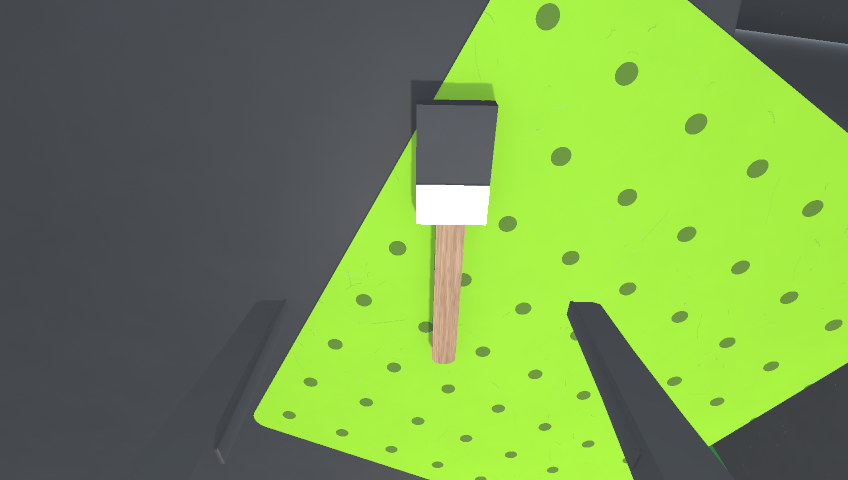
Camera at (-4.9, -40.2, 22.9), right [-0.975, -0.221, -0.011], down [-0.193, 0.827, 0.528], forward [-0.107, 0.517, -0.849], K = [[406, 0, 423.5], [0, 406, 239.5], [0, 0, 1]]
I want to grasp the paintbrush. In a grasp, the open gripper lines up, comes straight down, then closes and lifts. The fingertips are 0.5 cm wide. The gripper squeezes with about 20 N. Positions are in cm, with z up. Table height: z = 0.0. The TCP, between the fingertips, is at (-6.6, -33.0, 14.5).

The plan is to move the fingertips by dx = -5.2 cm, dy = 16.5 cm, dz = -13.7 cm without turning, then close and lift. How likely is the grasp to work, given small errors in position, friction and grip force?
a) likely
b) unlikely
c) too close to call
c

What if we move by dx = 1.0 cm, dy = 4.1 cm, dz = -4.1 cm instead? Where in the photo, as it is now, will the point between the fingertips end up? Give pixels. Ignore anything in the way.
(381, 310)

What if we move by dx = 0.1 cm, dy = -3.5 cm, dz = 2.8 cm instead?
(466, 261)

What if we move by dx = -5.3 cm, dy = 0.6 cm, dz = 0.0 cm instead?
(598, 354)

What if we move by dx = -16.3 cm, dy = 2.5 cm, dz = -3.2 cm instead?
(798, 369)

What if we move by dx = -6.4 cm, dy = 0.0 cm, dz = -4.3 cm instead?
(592, 260)

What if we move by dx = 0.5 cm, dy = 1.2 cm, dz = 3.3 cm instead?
(393, 445)

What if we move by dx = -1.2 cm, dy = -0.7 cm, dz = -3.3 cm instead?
(466, 231)

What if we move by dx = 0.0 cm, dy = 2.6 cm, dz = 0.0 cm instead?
(407, 370)
